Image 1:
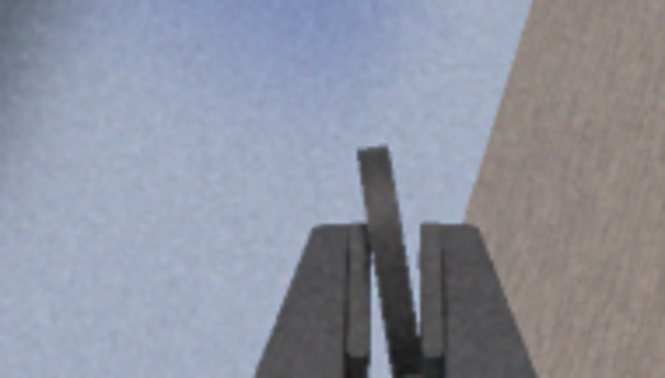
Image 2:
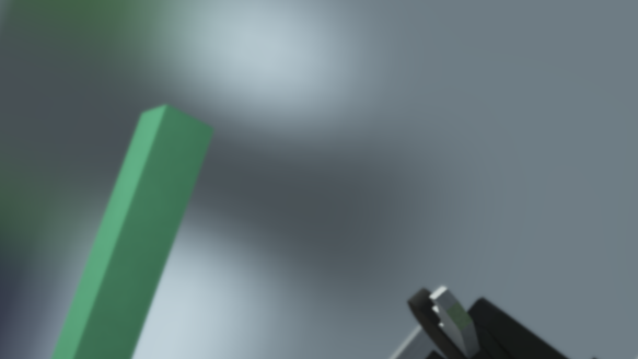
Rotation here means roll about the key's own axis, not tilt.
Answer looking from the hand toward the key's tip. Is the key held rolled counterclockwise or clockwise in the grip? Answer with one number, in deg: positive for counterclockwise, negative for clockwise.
+9

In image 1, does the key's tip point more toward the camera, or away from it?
Away

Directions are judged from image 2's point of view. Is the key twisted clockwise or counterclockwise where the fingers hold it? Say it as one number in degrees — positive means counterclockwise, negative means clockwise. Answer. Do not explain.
-9

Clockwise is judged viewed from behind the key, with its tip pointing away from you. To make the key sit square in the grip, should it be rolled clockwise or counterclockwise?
Clockwise

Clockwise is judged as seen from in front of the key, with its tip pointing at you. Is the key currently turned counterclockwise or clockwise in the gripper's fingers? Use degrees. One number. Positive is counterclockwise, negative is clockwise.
-9
